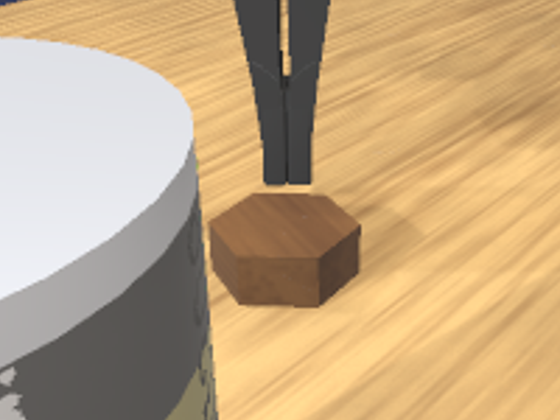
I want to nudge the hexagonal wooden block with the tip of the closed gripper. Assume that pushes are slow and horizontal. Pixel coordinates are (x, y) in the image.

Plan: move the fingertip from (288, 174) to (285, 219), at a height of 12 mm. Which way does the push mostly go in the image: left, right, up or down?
down

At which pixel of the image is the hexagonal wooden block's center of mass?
(284, 247)

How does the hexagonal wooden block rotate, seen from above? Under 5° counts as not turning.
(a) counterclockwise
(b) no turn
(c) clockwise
b
